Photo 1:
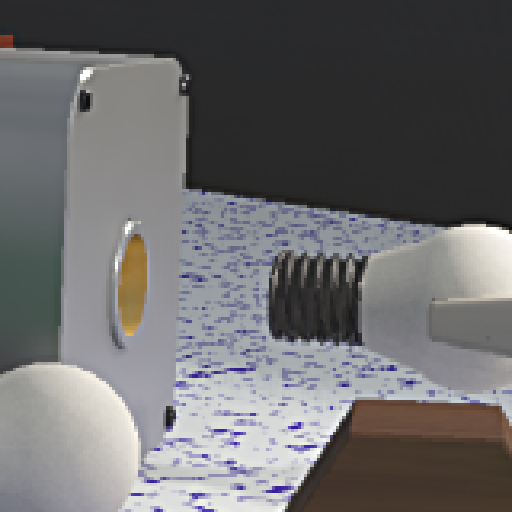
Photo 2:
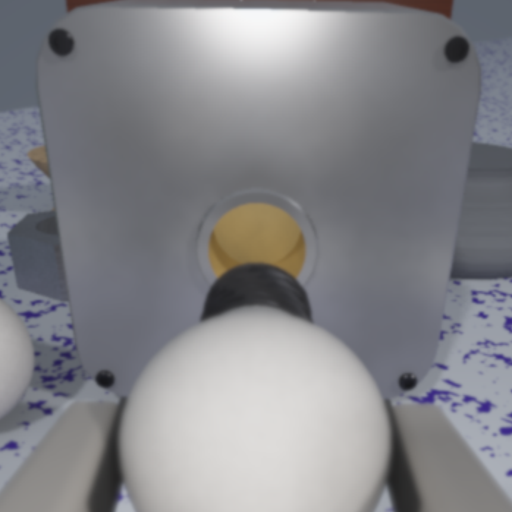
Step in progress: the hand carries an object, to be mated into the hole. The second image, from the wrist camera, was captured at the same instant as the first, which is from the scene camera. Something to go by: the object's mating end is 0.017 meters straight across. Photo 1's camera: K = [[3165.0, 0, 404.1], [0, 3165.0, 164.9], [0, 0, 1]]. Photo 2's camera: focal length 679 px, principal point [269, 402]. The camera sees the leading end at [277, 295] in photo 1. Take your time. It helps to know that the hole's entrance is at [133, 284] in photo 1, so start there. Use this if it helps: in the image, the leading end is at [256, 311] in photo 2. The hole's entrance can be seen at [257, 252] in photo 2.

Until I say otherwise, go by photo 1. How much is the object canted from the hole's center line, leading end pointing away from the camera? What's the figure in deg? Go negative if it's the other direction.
0

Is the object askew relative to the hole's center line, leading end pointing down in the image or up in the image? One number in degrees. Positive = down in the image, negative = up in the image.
0

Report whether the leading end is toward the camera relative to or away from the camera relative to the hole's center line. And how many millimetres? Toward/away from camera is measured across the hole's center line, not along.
0.0 mm
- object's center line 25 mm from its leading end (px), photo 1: [414, 305]
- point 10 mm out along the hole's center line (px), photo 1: [186, 288]
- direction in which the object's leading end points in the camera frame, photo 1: [-0.98, -0.06, 0.19]
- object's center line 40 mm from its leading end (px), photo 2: [255, 468]
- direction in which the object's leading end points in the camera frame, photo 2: [-0.01, -0.53, 0.85]
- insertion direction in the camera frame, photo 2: [-0.01, -0.53, 0.85]
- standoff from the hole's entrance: 26.8 mm
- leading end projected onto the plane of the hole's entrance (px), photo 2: [257, 252]
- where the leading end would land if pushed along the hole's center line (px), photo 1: [133, 284]
